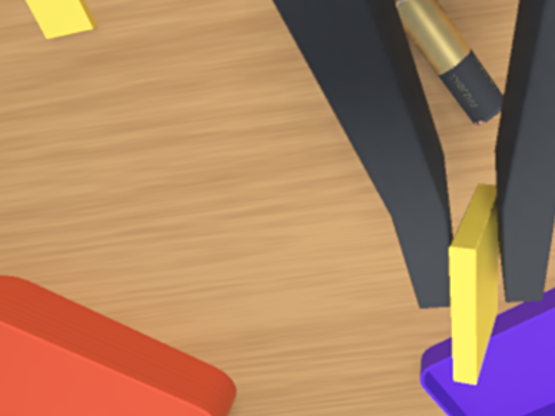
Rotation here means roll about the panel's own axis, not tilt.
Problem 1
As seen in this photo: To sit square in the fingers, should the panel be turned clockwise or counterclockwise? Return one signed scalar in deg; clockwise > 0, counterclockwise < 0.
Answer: -15
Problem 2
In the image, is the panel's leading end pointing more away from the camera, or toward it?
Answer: away
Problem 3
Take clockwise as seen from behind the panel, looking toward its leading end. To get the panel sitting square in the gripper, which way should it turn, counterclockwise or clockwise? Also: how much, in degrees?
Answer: counterclockwise, 15 degrees
